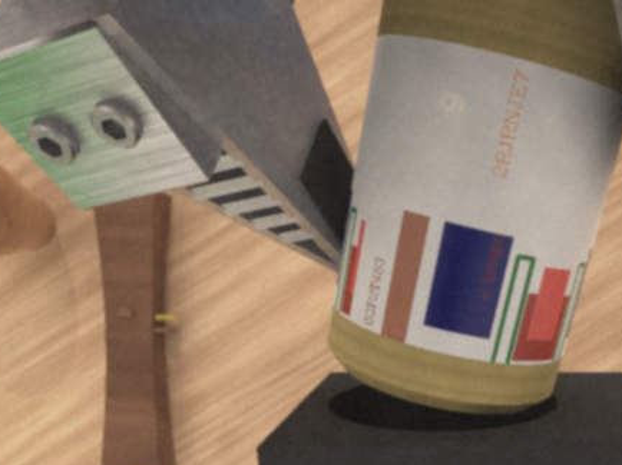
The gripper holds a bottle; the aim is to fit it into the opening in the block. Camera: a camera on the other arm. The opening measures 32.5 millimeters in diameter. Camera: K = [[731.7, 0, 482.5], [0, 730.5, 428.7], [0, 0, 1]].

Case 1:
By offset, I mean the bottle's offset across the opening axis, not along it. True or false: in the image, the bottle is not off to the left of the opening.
False
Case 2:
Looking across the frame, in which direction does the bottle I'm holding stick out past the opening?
To the left.
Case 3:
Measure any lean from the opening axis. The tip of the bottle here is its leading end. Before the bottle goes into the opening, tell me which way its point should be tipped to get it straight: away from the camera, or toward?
Toward
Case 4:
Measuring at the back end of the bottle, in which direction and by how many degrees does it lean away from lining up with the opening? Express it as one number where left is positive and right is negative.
-13°
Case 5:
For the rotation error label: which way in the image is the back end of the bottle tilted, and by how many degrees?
Right, 13°
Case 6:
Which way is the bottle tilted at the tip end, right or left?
Left
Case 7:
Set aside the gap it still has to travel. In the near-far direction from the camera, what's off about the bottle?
It's too near the camera.
